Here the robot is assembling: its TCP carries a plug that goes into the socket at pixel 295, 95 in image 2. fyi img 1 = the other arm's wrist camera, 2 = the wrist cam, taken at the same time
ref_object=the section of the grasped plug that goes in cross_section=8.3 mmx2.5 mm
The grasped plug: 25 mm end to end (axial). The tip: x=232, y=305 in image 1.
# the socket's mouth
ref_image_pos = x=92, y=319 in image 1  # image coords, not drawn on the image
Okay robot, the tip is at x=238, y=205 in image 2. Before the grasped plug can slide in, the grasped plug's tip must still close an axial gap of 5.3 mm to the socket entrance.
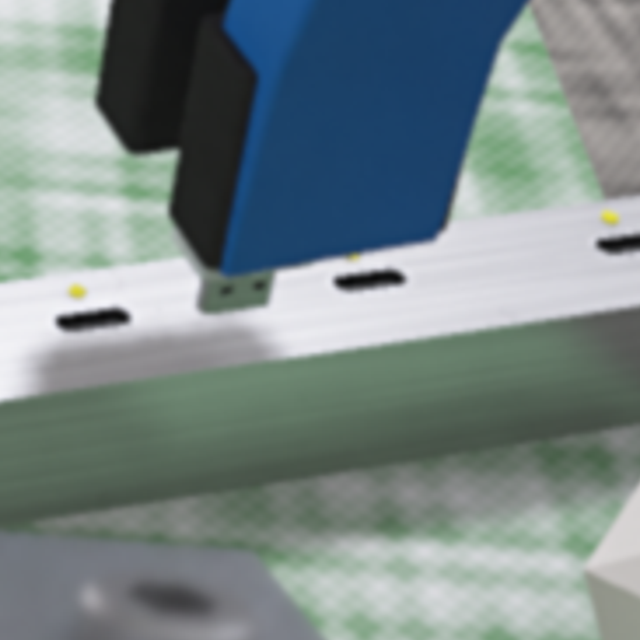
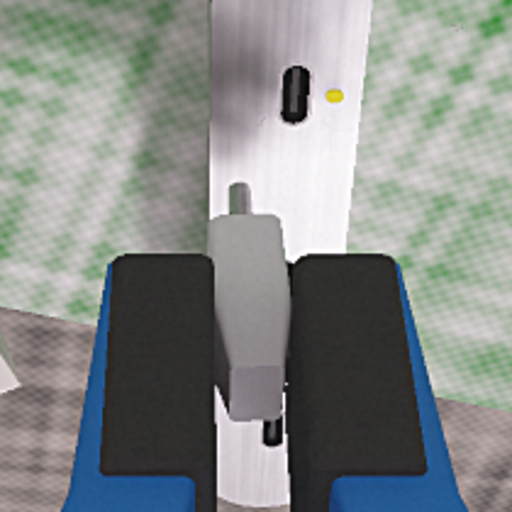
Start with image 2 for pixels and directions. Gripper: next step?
Tilt the plug's rear end 3 deg to the left, pivoting on its tip. Move the plug 7.0 mm to the right and 11.5 mm toward the viewer. Then guide it straight in.
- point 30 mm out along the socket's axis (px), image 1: x=141, y=93
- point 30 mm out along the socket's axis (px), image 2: x=313, y=317
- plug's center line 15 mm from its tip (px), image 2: x=248, y=312
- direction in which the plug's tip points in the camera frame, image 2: [-0.05, -0.65, 0.76]
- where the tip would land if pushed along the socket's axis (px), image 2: x=237, y=170
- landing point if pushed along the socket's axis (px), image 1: x=222, y=344
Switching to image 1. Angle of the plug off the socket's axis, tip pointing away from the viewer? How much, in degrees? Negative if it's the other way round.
-2
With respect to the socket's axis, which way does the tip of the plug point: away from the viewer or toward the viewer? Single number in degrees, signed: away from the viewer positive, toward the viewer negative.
-2
